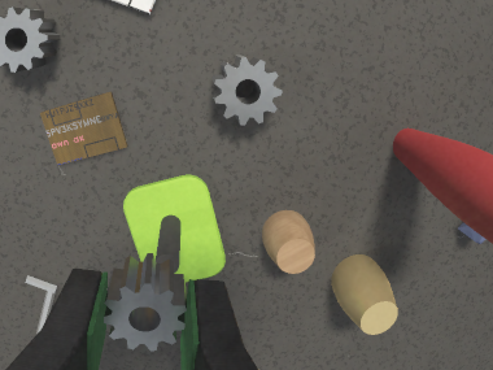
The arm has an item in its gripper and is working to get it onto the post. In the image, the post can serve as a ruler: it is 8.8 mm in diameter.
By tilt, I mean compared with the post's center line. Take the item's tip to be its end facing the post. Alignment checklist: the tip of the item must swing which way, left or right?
right
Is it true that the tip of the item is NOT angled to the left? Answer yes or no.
no
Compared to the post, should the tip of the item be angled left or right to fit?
Right.
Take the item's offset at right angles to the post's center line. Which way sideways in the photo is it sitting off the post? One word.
left
